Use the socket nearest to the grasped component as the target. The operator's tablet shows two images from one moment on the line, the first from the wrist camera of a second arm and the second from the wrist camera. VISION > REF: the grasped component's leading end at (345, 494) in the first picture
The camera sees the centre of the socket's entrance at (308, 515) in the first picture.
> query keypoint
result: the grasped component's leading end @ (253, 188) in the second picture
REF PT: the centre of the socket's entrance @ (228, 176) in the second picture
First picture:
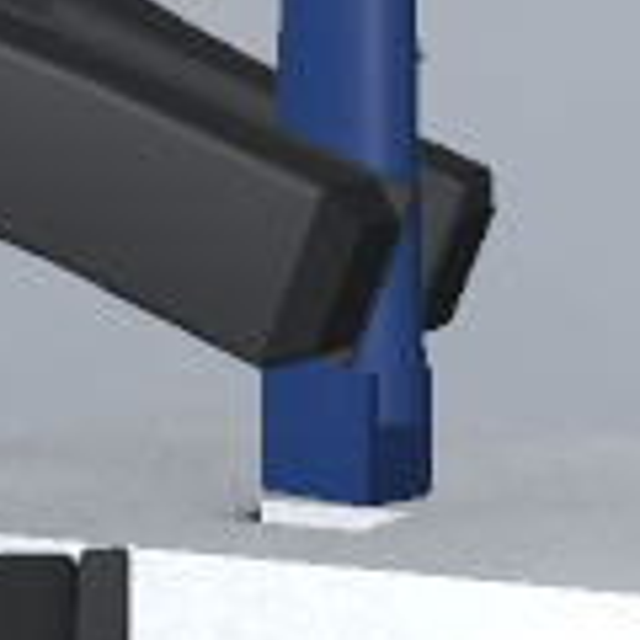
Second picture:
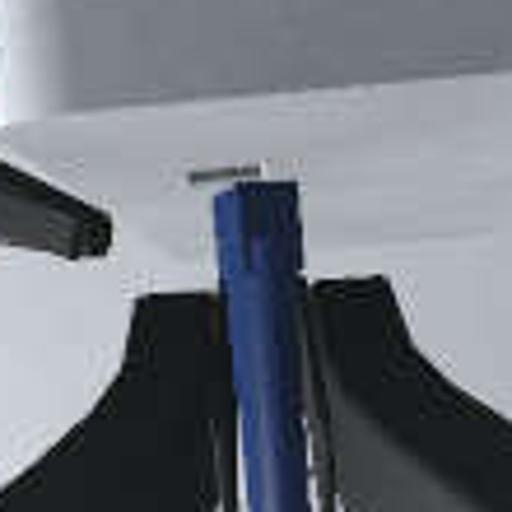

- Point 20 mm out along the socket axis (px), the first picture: (309, 192)
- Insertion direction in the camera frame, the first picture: [0.02, 0.99, 0.16]
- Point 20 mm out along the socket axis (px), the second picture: (245, 393)
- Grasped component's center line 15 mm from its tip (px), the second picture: (266, 349)
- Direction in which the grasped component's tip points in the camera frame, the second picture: [-0.08, -0.99, -0.06]
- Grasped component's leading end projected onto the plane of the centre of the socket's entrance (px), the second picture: (252, 176)
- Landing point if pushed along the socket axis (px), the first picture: (345, 511)
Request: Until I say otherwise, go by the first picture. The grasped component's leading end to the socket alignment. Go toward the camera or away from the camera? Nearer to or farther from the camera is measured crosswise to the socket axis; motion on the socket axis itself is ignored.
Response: Toward
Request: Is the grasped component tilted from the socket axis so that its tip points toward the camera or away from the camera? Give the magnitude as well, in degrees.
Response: 0 deg
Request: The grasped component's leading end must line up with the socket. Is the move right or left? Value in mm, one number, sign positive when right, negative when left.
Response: -2.3
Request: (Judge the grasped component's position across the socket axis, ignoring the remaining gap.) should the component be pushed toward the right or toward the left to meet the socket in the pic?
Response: toward the left
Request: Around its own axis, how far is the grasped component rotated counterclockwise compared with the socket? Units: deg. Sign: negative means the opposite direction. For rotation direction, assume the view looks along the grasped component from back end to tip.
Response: -18
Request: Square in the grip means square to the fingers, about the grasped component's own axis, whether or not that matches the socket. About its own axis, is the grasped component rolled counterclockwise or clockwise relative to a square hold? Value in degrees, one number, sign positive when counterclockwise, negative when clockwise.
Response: -17
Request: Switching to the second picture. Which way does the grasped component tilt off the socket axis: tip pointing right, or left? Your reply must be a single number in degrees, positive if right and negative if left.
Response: 0
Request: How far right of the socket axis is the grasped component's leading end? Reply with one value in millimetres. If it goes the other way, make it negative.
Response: 2.3
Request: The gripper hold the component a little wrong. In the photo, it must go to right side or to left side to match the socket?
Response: Left side
